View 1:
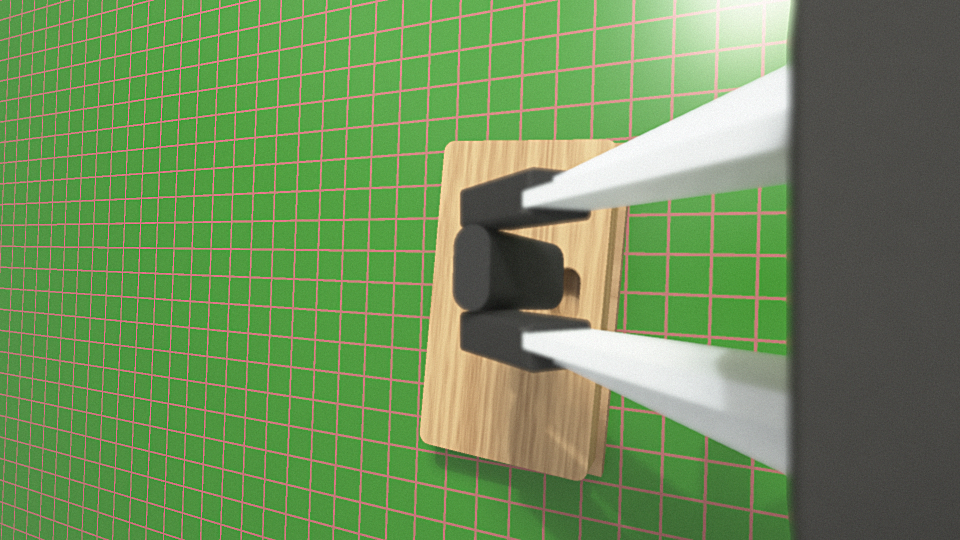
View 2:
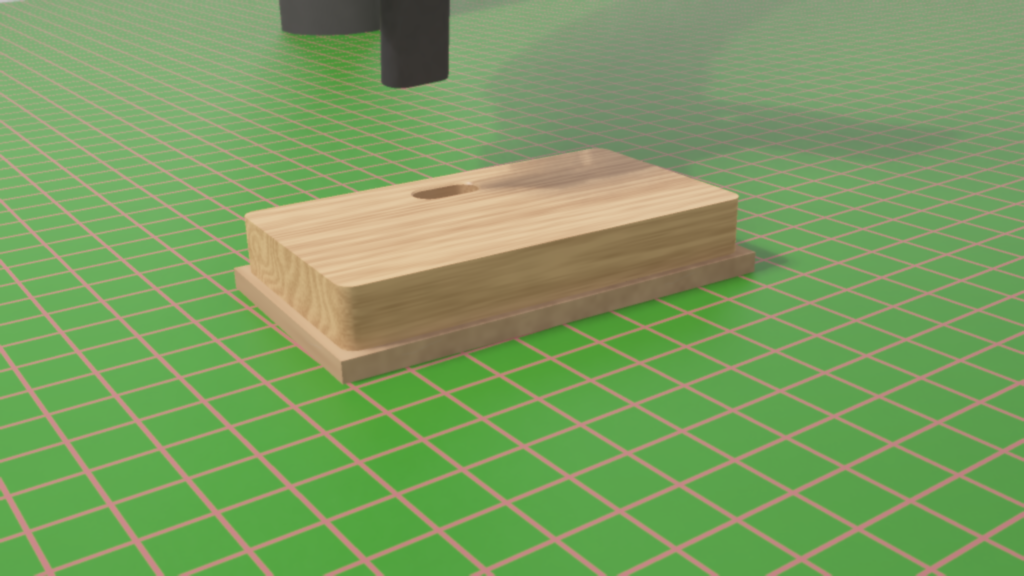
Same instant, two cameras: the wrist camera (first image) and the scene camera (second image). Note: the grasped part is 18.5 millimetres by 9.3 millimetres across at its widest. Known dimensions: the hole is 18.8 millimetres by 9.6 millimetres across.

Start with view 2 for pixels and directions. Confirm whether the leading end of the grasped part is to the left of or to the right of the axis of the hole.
Left

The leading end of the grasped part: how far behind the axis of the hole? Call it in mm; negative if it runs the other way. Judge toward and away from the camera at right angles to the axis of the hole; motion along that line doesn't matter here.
-1

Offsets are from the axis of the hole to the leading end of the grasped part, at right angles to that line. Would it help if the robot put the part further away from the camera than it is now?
Yes

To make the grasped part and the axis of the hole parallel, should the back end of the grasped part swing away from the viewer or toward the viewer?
Away

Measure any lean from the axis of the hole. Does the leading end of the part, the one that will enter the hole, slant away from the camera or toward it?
away

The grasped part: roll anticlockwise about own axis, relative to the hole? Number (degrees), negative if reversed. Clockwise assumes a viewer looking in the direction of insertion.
5

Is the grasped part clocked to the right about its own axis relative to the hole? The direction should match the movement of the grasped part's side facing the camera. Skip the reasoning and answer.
Yes

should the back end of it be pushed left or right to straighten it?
left

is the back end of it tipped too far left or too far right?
right

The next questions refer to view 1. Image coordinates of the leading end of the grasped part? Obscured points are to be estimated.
[547, 276]

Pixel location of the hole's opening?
[564, 296]

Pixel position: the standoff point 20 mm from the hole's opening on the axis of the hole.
[548, 297]

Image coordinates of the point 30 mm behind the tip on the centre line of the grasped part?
[493, 269]

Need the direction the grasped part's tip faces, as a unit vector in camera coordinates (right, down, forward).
[0.53, 0.06, 0.85]

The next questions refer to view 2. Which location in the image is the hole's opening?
[446, 190]

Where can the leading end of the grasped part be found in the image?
[415, 78]

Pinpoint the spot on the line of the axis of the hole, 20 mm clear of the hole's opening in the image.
[442, 116]

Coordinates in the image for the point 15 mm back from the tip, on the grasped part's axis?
[415, 20]

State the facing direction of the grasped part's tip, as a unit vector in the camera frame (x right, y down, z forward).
[-0.05, 0.86, 0.50]

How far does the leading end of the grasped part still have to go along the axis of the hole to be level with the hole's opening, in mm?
30 mm

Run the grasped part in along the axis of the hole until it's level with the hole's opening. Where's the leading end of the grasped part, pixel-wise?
[421, 192]

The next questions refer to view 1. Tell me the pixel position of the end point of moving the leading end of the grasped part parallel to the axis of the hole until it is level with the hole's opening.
[572, 277]

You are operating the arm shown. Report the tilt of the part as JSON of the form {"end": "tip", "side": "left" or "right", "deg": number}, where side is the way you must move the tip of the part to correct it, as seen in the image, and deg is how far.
{"end": "tip", "side": "left", "deg": 9}

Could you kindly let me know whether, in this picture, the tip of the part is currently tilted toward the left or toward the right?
The tip is tilted toward the right.
